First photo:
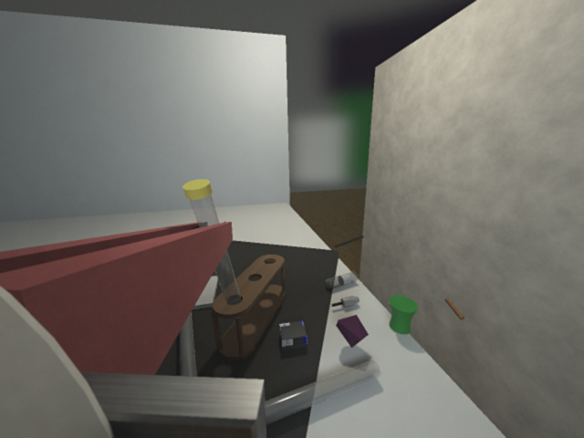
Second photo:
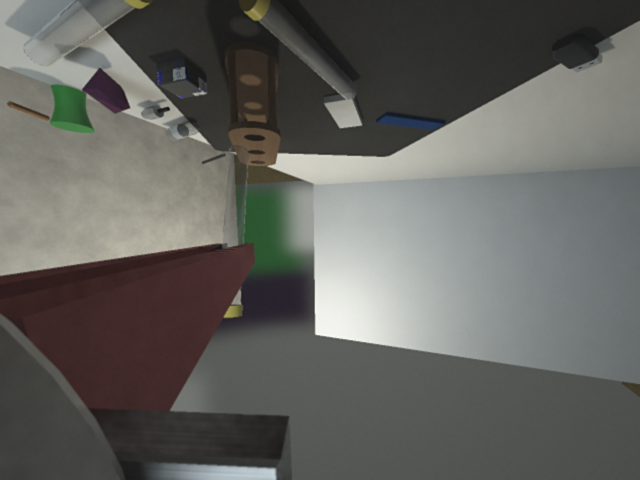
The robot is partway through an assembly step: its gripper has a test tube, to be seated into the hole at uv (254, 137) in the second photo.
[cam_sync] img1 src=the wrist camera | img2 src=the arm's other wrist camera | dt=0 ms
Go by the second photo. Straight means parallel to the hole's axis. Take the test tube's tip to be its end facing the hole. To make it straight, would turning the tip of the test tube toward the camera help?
Yes
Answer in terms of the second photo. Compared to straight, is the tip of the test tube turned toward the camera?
No
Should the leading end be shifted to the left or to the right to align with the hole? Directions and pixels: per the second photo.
Right
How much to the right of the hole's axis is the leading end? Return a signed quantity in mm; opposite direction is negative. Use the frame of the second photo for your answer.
-10.5
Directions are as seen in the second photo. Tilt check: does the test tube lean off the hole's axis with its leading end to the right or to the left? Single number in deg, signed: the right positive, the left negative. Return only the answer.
4.8
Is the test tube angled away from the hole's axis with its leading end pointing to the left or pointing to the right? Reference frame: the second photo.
Right
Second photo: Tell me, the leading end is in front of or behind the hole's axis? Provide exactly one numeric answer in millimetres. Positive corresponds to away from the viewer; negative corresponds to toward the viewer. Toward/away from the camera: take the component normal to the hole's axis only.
-13.6
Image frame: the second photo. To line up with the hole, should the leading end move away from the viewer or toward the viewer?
Away
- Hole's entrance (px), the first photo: (234, 299)
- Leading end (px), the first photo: (233, 299)
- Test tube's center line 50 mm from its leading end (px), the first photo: (218, 254)
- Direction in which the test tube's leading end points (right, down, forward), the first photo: [0.05, 0.83, 0.55]
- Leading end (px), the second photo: (239, 149)
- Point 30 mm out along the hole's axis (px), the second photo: (256, 181)
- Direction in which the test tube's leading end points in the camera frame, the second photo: [-0.01, -0.98, 0.20]
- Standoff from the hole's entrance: 12.5 mm
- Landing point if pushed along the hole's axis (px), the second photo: (238, 129)
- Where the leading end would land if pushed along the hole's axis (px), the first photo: (234, 312)
